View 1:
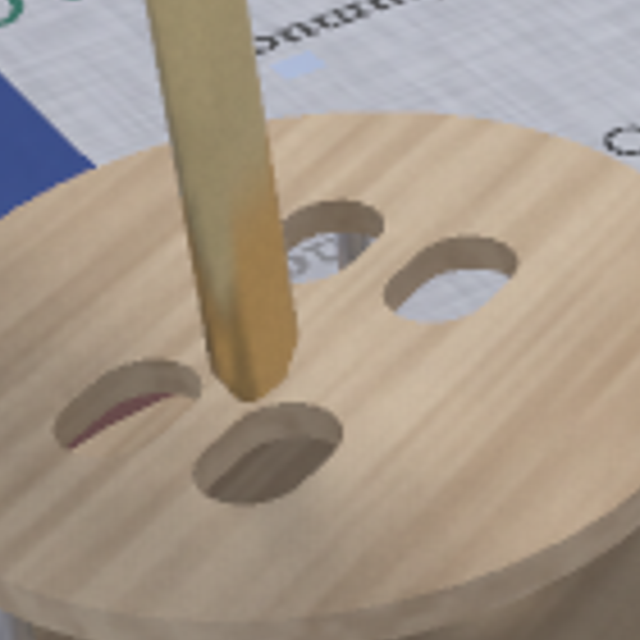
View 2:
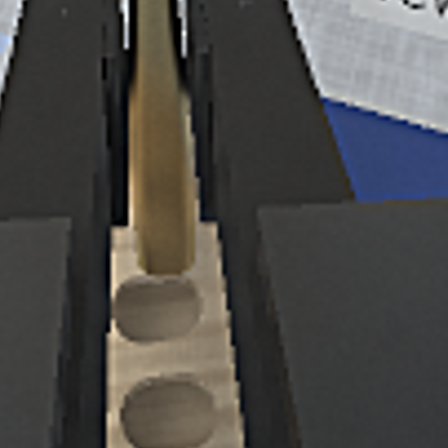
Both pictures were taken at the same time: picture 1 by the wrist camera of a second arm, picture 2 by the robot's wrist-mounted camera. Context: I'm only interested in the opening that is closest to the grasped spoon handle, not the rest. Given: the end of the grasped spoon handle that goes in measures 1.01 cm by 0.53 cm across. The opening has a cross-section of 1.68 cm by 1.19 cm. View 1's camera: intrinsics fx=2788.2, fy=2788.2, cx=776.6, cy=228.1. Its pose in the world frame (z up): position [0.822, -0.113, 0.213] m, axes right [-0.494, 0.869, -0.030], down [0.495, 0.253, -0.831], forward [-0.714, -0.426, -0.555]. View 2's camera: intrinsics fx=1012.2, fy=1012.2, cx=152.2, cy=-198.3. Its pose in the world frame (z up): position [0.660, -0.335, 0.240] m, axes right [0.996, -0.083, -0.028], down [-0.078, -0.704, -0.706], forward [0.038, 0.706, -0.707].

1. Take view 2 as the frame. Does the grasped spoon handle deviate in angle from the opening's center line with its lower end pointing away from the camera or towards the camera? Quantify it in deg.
0°
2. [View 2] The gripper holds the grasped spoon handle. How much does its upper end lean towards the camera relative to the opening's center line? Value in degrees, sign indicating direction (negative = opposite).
0
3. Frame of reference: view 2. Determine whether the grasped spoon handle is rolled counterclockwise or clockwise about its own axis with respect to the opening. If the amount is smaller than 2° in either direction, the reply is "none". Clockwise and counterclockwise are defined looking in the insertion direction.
clockwise
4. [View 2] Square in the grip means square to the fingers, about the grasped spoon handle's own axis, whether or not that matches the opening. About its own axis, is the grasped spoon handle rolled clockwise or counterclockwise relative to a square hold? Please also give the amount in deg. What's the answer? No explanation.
0°
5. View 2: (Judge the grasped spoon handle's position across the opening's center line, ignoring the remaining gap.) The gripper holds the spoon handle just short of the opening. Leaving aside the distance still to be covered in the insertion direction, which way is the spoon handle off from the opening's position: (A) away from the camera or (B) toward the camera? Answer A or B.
A
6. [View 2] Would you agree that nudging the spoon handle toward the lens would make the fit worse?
No
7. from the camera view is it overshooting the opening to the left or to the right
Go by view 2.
to the right
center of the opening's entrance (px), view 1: (268, 452)
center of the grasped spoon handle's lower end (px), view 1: (260, 384)
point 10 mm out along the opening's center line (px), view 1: (254, 371)
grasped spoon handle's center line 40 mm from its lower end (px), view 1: (200, 20)
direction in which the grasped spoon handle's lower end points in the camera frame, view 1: [0.03, 0.83, 0.56]
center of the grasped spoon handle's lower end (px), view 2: (166, 267)
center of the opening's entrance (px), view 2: (156, 306)
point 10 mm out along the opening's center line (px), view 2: (154, 286)
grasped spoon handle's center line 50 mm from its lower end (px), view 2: (159, 134)
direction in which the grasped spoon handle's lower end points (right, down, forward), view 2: [0.03, 0.71, 0.71]
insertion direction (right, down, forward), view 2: [0.03, 0.71, 0.71]
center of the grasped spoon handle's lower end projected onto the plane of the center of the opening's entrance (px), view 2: (167, 289)
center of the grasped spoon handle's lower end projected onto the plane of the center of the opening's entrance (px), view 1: (275, 473)
